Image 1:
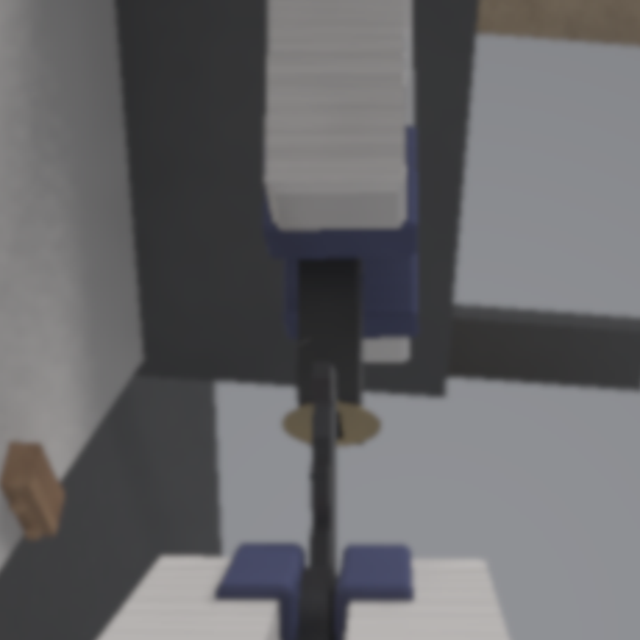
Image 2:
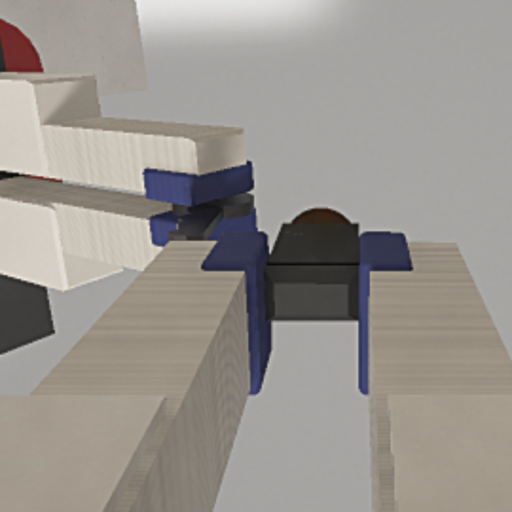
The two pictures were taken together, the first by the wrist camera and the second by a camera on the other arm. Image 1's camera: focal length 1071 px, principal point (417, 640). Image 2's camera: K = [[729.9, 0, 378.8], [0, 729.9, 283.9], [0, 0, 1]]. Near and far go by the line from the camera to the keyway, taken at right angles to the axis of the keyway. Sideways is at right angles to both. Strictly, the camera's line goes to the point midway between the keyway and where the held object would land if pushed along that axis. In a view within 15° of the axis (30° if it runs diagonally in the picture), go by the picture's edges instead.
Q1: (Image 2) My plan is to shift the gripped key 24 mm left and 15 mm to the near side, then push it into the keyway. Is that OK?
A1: No. That move goes the wrong way. Move the gripped key 24 mm right and 15 mm to the near side. Then push it straight in.
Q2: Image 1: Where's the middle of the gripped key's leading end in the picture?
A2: (324, 367)
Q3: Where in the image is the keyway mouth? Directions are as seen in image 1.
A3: (331, 425)
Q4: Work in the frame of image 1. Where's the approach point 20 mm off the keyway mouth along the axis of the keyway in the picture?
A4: (331, 560)
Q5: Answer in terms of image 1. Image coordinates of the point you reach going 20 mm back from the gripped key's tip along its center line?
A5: (323, 532)
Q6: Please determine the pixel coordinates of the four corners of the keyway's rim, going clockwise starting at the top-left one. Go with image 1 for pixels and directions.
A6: (318, 411), (339, 411), (344, 438), (324, 439)
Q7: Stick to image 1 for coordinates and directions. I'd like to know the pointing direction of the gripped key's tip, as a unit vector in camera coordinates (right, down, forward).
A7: [-0.02, -0.97, 0.25]
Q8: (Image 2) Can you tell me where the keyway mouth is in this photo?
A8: (321, 243)
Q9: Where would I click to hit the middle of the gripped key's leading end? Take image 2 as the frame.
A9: (180, 241)
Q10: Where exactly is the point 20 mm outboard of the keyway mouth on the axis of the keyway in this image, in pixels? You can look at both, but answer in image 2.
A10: (325, 218)
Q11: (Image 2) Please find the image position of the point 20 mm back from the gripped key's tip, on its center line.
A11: (201, 217)
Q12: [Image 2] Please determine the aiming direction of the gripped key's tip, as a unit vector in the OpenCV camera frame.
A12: [0.02, 0.32, -0.95]
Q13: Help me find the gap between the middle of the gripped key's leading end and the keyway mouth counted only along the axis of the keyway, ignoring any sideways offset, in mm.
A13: 6
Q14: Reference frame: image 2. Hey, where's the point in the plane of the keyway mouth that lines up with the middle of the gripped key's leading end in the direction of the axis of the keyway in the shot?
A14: (172, 250)
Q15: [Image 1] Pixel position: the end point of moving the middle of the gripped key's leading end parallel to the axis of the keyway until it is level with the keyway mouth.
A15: (324, 317)
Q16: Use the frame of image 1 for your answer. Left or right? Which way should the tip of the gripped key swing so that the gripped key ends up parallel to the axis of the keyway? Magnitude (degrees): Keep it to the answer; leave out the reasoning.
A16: 0.1° right
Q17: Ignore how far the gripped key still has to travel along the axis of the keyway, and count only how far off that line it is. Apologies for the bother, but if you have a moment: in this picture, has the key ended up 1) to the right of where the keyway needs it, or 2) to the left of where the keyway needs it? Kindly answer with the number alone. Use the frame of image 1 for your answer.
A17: 2
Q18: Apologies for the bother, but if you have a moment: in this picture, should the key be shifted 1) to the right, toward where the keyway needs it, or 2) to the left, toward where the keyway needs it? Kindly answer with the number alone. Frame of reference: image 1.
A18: 1
